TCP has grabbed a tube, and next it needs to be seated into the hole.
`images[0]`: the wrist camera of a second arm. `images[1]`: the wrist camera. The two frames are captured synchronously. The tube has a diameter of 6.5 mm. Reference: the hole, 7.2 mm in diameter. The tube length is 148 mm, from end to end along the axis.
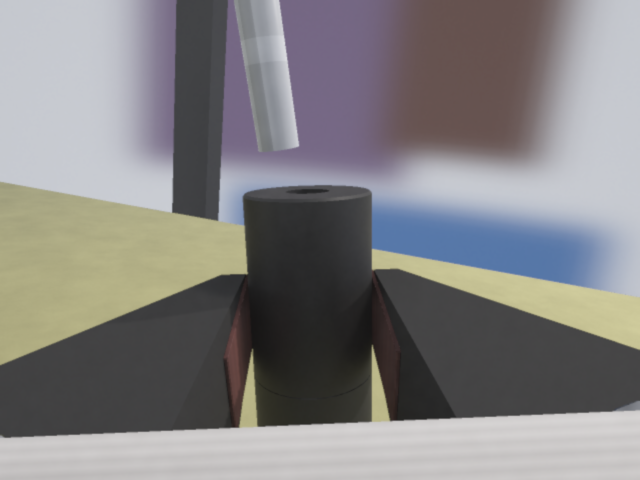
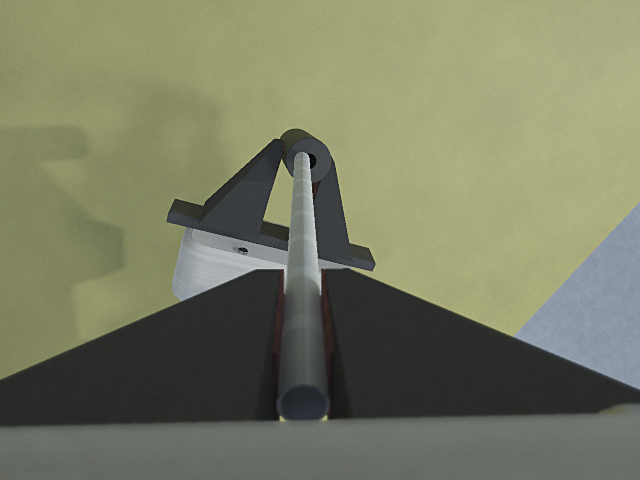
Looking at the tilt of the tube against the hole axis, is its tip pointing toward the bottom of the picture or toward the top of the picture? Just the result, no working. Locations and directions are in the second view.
up
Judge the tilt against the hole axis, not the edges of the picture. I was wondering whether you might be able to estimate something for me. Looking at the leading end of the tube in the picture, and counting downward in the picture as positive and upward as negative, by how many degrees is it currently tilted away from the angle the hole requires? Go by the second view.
-3.2°
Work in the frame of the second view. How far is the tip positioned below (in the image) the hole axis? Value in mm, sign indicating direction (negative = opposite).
-1.9
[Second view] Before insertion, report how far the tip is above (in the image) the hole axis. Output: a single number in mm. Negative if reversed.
1.9
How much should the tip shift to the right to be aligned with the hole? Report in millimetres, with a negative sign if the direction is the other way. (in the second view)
3.9
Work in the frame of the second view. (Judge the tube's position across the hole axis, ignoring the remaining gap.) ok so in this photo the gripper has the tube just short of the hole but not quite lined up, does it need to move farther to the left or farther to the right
farther to the right
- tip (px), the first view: (278, 148)
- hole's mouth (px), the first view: (307, 191)
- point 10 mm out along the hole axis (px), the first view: (305, 127)
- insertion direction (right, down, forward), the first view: [0.03, 0.98, 0.22]
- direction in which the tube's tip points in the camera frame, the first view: [0.12, 0.94, 0.31]
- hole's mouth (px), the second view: (308, 161)
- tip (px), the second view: (302, 159)
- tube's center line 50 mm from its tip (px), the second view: (302, 190)
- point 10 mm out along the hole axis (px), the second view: (312, 164)
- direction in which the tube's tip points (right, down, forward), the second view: [-0.04, -0.37, 0.93]
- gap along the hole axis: 6.9 mm
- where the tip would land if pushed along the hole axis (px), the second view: (300, 157)
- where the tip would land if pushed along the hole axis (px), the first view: (280, 191)
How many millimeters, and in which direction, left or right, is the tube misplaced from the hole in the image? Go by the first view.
4.3 mm, left
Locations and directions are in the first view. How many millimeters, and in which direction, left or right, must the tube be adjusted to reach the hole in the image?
4.3 mm, right
